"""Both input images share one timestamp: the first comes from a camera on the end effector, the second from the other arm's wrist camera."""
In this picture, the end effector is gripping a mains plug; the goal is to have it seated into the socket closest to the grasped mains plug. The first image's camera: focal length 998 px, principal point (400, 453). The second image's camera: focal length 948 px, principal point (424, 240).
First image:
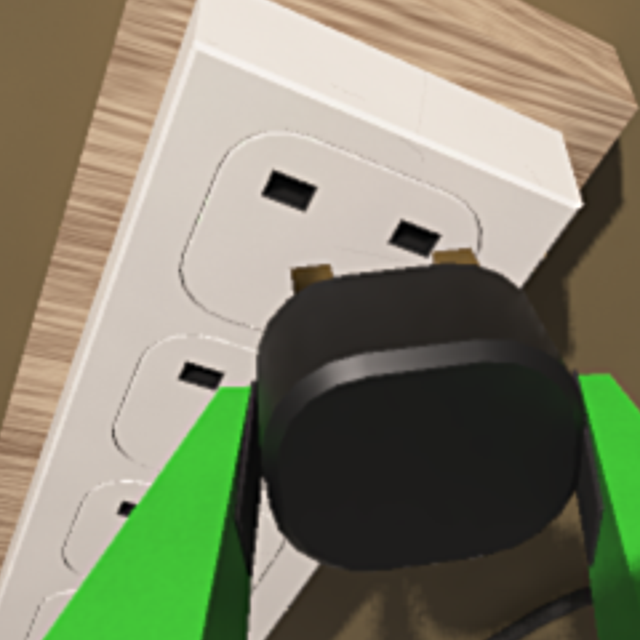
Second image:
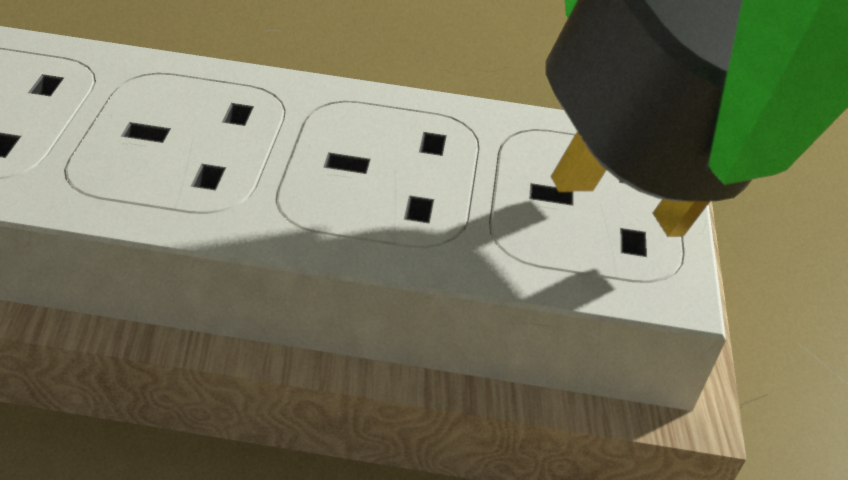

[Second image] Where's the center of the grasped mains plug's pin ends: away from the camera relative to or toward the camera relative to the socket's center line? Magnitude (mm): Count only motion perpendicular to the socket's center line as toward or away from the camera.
Toward, 9 mm
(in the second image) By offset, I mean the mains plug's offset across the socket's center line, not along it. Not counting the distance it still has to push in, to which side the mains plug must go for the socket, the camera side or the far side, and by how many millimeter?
To the far side, 9 mm.
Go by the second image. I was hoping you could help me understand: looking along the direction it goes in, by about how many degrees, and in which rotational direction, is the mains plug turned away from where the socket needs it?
28° counterclockwise
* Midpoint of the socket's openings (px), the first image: (329, 259)
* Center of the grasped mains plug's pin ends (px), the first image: (385, 322)
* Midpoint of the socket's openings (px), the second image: (587, 199)
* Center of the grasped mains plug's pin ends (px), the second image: (602, 185)
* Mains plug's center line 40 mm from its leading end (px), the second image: (711, 15)
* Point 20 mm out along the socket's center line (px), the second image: (607, 123)
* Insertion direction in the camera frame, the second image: [-0.09, 0.72, 0.69]
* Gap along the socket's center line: 12 mm
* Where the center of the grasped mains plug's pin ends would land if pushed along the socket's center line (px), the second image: (589, 230)
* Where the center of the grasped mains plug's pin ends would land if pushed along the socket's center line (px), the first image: (382, 275)
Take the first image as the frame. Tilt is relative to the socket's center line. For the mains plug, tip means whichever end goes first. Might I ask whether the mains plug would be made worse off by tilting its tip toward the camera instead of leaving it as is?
No
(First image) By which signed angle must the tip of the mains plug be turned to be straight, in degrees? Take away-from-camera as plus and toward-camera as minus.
-13°
